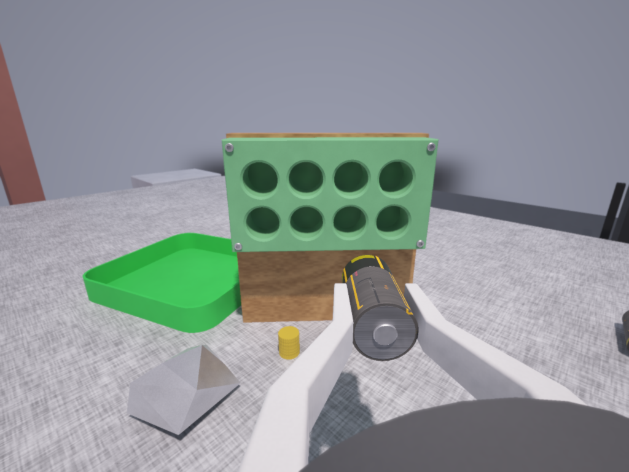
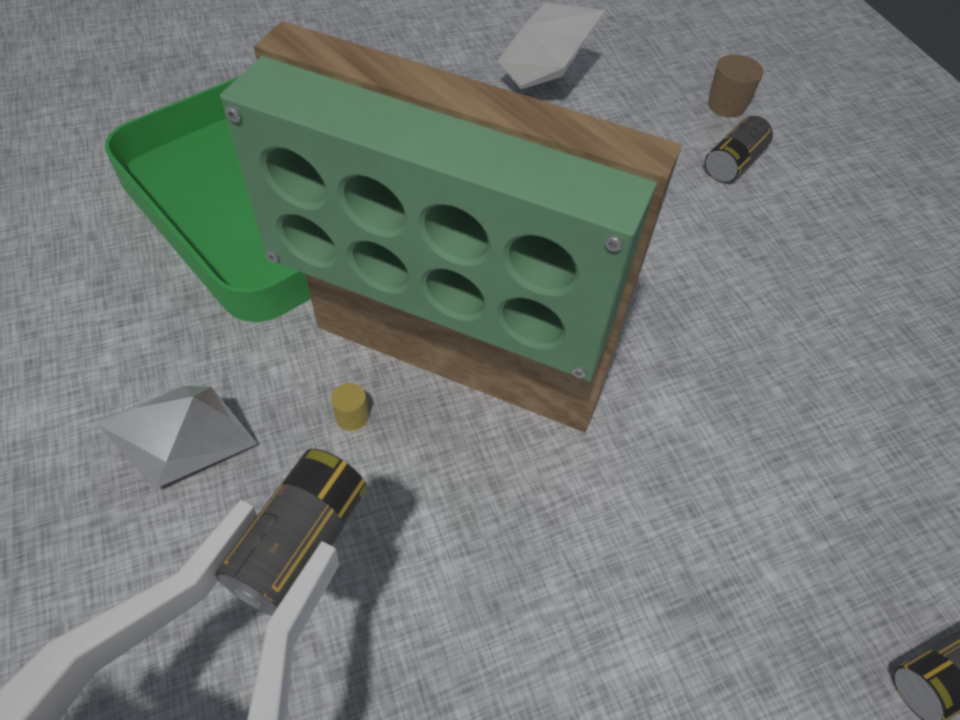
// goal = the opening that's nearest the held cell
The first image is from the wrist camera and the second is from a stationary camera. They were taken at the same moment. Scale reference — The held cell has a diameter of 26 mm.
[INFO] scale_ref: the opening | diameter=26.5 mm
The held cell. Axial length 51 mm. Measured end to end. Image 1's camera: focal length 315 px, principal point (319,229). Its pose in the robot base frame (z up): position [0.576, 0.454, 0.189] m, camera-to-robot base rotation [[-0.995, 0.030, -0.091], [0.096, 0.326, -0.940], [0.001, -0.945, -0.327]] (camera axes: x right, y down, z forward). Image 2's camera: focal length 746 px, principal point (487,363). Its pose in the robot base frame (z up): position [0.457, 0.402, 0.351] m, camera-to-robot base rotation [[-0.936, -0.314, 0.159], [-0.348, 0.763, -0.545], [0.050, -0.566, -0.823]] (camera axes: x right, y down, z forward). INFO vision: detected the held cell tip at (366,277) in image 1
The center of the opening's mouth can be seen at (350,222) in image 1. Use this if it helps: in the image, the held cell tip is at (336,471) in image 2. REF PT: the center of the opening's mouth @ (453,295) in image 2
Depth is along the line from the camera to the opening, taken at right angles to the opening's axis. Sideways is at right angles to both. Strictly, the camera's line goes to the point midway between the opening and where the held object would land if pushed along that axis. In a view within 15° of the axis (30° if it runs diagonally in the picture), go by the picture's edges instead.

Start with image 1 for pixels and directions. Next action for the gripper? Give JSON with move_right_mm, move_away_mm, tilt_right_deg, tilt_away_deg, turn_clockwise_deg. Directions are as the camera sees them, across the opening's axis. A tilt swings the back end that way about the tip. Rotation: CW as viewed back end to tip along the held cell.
{"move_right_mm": 4.0, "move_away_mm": 0.2, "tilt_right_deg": 1, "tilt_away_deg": 3, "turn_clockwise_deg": 0}

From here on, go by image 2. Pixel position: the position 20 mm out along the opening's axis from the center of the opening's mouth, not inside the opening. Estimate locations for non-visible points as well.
(431,330)

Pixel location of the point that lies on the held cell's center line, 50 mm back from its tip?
(249,596)

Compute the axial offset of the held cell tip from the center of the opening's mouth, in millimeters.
90 mm

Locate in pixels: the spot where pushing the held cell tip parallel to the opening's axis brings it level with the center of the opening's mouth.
(444,294)

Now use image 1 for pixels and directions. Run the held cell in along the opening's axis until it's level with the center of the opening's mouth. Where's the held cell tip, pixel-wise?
(345,224)

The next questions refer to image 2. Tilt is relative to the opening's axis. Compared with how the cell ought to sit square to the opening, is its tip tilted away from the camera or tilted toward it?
Away from the camera

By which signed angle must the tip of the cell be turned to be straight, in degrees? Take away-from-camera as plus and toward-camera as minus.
-1.7°
